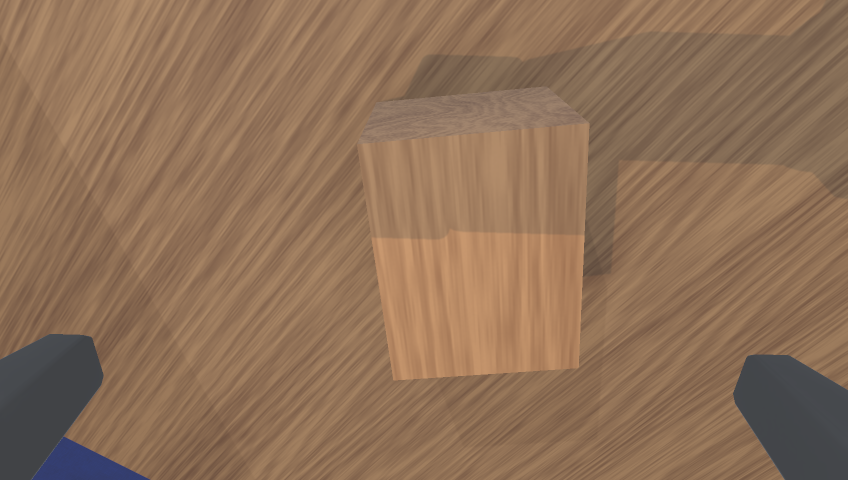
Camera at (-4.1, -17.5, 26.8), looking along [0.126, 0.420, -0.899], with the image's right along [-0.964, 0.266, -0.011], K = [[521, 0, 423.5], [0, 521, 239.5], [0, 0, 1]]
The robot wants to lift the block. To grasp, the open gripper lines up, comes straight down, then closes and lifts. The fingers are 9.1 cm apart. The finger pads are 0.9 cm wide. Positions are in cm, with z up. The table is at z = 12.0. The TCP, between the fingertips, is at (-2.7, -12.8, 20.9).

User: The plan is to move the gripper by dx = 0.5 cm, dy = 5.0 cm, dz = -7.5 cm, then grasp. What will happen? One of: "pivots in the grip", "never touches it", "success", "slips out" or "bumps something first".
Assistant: slips out

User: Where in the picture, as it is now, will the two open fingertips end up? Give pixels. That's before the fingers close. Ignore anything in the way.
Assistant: (307, 329) and (597, 337)
